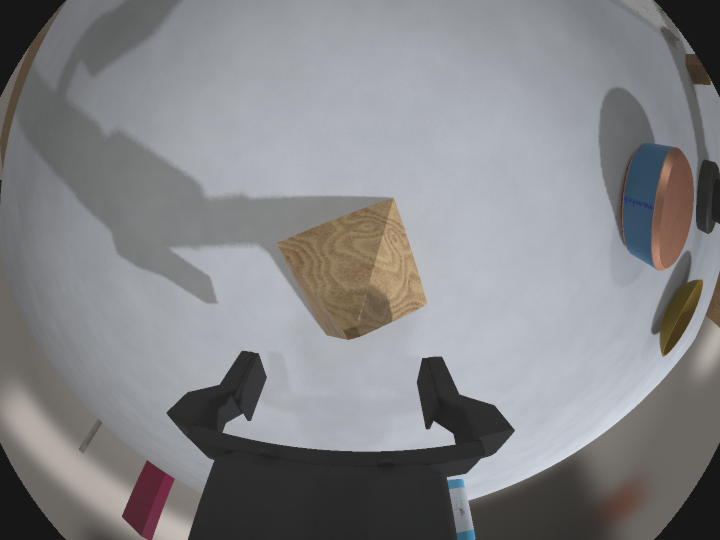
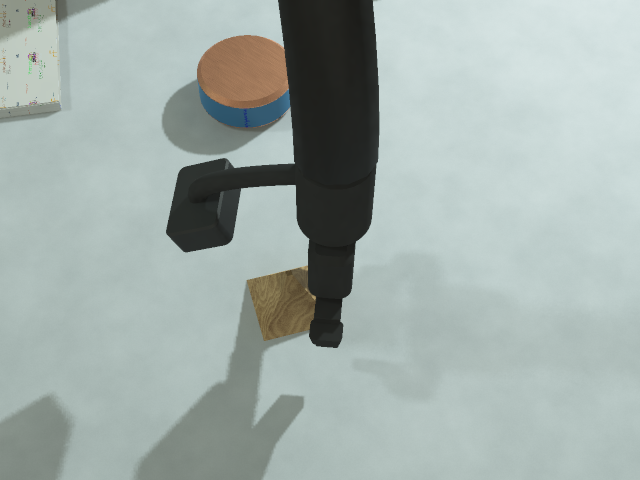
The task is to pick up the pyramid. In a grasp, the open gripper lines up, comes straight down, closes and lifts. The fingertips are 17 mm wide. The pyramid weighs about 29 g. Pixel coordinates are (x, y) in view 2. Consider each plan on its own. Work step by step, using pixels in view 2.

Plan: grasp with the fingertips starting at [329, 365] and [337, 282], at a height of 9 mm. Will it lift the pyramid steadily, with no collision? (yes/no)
Way in: clear.
The fingers overlap it by 1 mm from their tips.
They only catch its edge, so the first finger pushes it aside.
Answer: no

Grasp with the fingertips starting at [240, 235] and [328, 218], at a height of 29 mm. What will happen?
Way in: clear.
Between the pads: nothing. They close 31 mm to the side of it.
Answer: The fingers miss it, and close on air.
